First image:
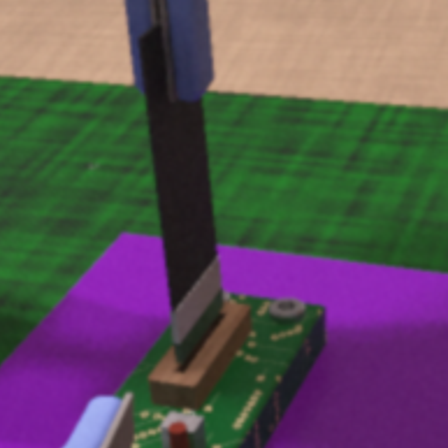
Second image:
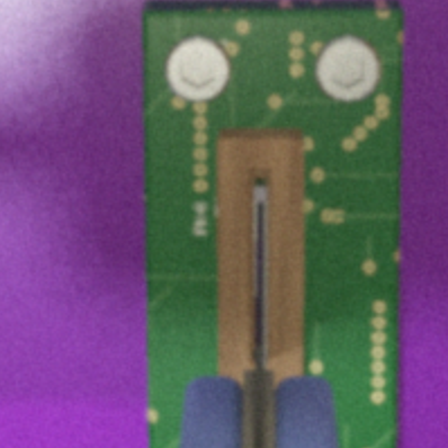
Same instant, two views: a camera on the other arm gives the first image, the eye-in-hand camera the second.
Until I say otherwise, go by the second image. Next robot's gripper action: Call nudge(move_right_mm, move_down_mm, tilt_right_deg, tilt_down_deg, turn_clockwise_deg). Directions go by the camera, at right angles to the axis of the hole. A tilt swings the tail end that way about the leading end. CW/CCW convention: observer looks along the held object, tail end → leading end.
nudge(0.0, 0.0, 0, 0, 0)
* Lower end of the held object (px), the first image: (200, 333)
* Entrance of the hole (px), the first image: (201, 340)
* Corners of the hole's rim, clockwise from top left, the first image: (217, 311), (226, 312), (183, 372), (173, 371)
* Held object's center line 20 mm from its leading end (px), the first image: (189, 229)
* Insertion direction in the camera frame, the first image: [0.04, 0.84, 0.55]
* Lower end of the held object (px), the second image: (260, 271)
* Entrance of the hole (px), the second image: (260, 268)
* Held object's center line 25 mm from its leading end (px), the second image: (260, 345)
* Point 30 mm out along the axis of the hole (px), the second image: (261, 358)
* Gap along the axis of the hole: 1.4 mm
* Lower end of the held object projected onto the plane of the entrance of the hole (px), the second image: (260, 267)
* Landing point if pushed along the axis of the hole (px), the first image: (201, 340)
